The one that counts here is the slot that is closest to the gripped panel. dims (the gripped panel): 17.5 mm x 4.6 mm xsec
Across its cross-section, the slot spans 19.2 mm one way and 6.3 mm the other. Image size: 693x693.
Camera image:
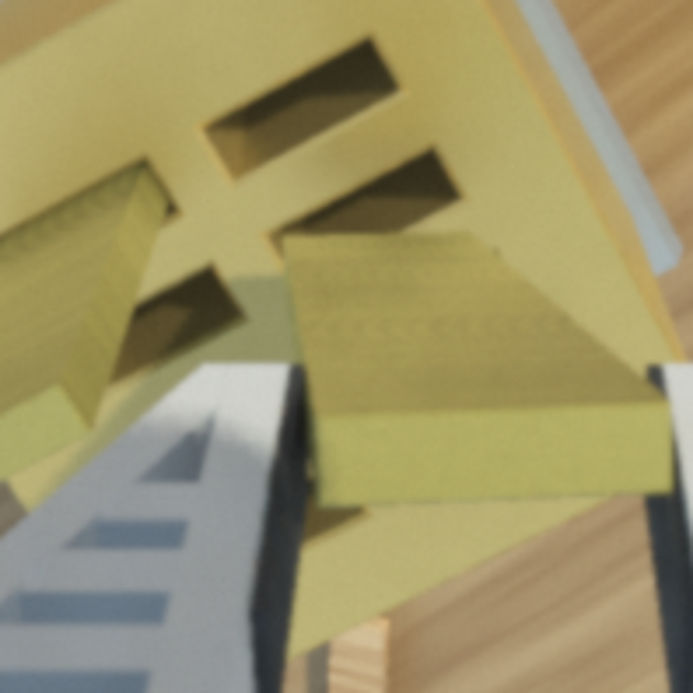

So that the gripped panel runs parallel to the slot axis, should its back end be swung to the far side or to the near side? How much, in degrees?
Far side, 13°
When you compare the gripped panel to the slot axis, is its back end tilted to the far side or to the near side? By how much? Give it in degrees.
Near side, 13°
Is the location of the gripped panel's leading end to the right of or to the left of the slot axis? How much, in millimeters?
Right, 1.3 mm
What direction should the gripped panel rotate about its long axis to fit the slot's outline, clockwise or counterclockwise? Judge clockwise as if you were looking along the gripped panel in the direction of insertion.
Counterclockwise
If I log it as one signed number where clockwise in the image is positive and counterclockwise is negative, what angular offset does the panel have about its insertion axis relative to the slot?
28°
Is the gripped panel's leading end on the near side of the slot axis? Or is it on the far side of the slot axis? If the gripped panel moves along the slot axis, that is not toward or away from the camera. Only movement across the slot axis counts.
Near side
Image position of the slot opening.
[364, 219]
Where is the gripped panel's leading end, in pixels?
[377, 258]
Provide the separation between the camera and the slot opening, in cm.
21.0 cm
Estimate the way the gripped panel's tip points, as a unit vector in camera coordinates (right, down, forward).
[-0.11, -0.14, 0.98]
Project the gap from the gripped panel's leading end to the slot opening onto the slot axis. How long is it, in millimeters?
16.0 mm
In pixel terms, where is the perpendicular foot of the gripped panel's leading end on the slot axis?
[363, 270]
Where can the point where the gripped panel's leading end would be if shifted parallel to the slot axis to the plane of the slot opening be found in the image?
[377, 207]
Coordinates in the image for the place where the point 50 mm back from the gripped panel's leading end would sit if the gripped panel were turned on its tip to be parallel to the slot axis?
[375, 481]
